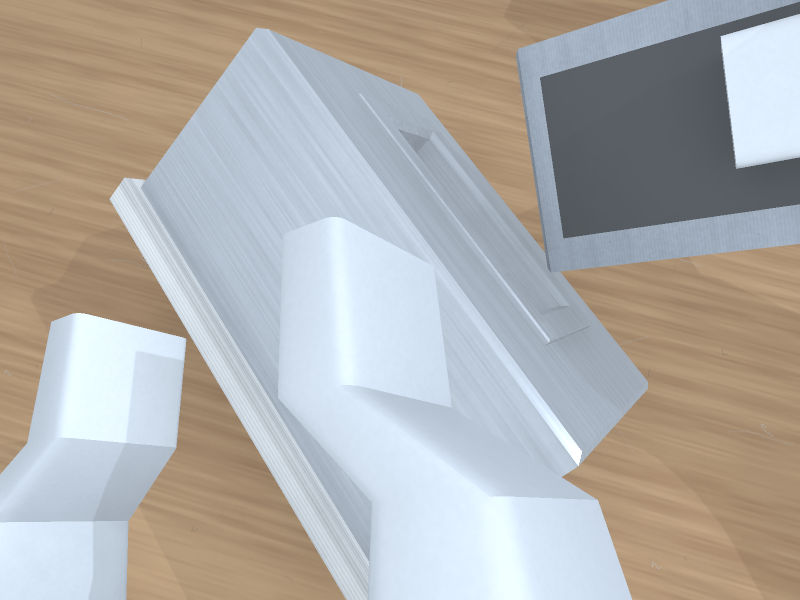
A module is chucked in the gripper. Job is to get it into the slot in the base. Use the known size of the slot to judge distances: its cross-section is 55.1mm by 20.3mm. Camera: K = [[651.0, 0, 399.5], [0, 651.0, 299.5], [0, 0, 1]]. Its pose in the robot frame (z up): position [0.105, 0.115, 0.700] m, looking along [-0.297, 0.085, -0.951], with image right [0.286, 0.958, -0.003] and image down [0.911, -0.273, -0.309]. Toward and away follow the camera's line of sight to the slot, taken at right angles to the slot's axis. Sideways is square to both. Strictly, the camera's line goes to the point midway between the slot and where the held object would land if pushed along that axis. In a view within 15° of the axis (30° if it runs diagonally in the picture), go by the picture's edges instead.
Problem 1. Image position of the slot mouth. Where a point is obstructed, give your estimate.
(480, 212)
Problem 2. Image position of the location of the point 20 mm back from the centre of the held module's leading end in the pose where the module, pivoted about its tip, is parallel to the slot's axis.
(611, 98)
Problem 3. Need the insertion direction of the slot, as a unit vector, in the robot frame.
[0.24, -0.77, -0.59]
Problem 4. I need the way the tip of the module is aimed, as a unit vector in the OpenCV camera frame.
[-0.83, 0.09, 0.55]
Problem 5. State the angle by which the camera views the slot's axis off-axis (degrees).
75
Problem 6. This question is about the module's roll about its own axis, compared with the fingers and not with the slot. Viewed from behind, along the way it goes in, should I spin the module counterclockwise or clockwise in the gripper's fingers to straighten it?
clockwise
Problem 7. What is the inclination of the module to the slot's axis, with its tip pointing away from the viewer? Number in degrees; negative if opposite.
14
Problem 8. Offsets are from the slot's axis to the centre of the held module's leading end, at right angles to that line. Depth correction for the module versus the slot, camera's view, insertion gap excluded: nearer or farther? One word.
nearer
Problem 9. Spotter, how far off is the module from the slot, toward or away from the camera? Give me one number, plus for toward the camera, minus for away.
-4 mm
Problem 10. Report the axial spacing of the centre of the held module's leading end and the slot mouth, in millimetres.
17
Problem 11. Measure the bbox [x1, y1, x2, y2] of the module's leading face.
[515, 55, 565, 268]
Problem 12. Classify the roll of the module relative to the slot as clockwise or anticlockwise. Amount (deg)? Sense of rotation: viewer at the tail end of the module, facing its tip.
5° anticlockwise
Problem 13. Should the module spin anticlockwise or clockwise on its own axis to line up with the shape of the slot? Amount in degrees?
5° clockwise
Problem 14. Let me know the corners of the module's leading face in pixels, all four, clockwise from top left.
(515, 55), (536, 62), (565, 261), (547, 268)
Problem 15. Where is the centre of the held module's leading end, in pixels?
(541, 163)
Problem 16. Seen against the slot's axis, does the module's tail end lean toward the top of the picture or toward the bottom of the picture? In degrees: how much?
30° down
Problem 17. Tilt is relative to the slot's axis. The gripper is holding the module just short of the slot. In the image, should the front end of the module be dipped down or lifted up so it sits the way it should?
down
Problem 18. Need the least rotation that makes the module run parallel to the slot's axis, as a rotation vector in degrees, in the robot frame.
[2, -20, 26]
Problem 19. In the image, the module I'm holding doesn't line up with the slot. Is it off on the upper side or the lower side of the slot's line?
lower
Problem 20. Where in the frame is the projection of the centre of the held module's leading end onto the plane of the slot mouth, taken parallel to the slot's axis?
(487, 213)
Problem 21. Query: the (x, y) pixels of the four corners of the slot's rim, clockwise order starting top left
(394, 121), (433, 134), (565, 301), (539, 308)
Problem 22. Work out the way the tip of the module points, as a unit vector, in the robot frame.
[-0.32, -0.77, -0.55]
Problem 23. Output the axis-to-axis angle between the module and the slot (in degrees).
33
